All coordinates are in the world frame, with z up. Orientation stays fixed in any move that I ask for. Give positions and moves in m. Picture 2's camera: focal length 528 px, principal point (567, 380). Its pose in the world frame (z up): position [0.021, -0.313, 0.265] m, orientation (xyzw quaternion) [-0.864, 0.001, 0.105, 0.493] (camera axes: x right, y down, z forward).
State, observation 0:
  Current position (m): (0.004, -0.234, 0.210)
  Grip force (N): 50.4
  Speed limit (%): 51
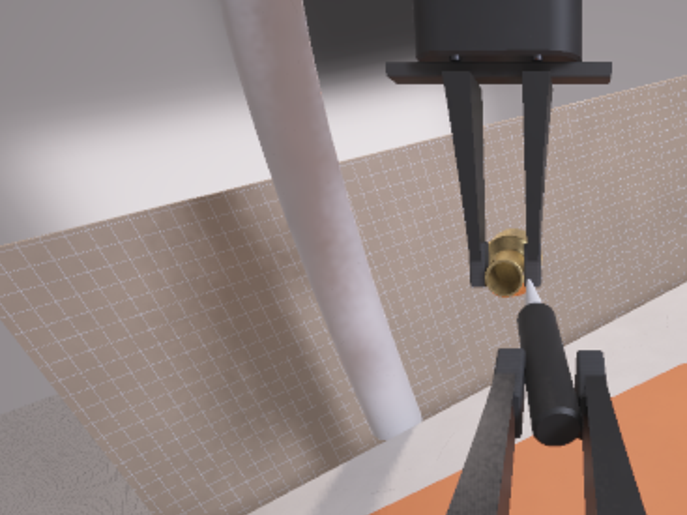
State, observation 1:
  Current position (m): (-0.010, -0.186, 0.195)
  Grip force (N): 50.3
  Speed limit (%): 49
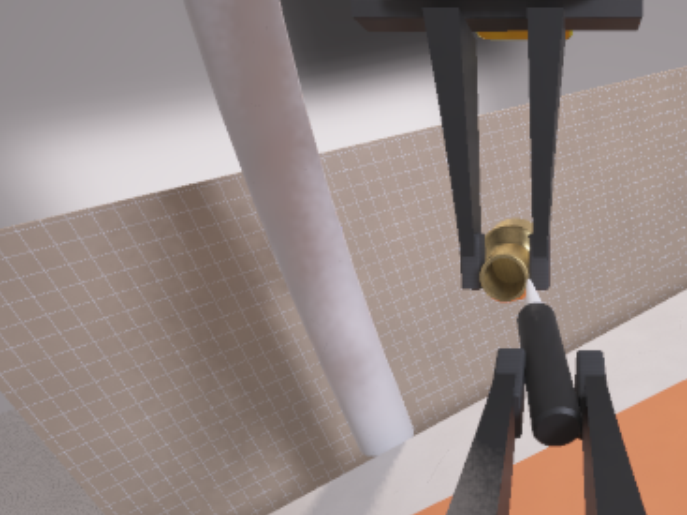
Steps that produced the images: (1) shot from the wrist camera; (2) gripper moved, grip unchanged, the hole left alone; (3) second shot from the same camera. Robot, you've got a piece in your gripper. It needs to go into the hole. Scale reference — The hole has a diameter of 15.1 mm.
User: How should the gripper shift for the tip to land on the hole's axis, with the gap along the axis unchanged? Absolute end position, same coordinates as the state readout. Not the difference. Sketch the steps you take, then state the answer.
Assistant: Now at (-0.010, -0.186, 0.195)
Move by (-0.009, -0.001, 0.002)
x: -0.010 - 0.009 = -0.019
y: -0.186 - 0.001 = -0.187
z: 0.195 + 0.002 = 0.197
Answer: (-0.019, -0.187, 0.197)
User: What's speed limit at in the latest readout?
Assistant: 49%
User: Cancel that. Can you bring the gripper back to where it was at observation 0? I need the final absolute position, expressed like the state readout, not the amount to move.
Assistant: (0.004, -0.234, 0.210)
